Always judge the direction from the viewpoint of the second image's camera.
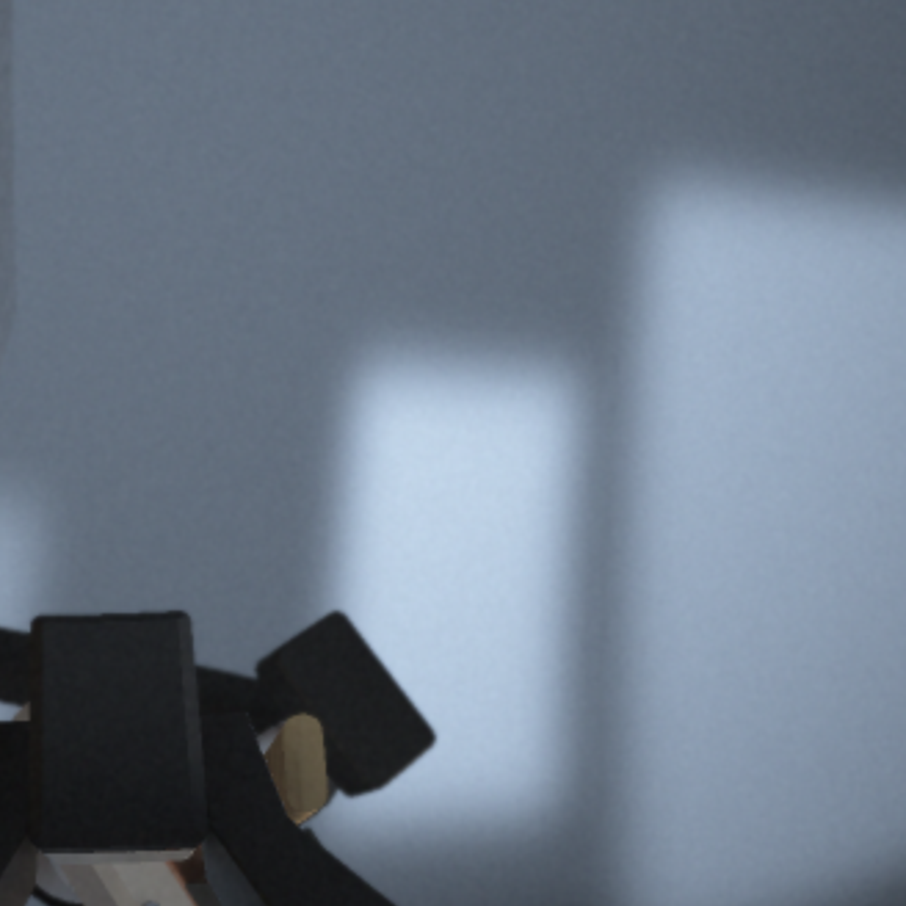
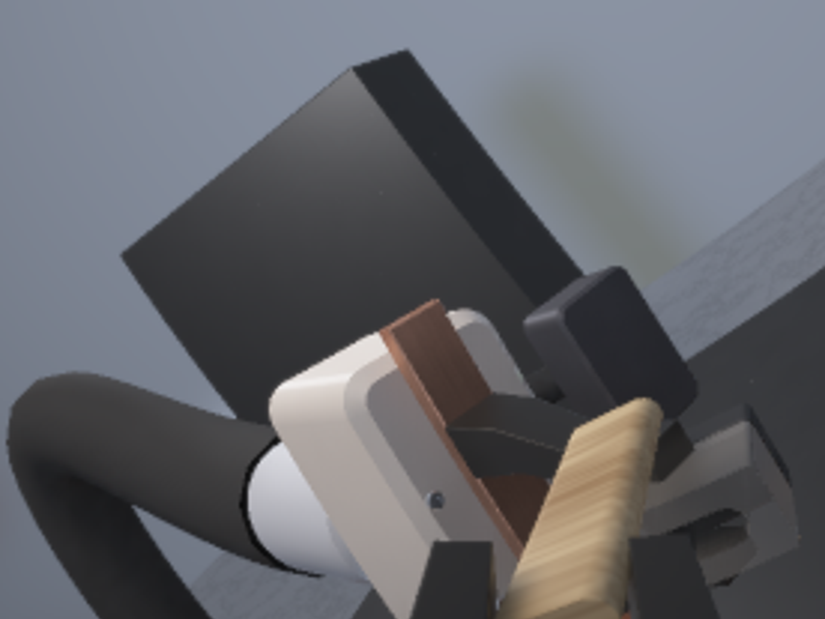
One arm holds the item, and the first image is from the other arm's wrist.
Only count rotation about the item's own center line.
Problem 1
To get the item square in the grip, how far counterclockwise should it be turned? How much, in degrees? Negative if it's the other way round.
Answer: -30
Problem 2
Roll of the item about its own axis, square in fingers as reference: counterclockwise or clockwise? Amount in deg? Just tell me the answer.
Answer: counterclockwise, 30°
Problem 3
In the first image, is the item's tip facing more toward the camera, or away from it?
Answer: toward
